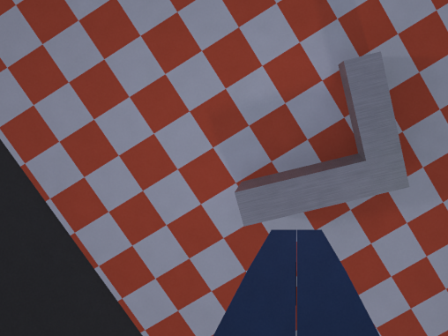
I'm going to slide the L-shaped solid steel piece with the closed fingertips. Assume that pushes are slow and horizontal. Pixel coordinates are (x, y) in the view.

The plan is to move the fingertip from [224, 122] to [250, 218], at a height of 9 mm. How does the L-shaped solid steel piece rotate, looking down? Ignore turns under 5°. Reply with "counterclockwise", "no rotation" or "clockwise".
counterclockwise
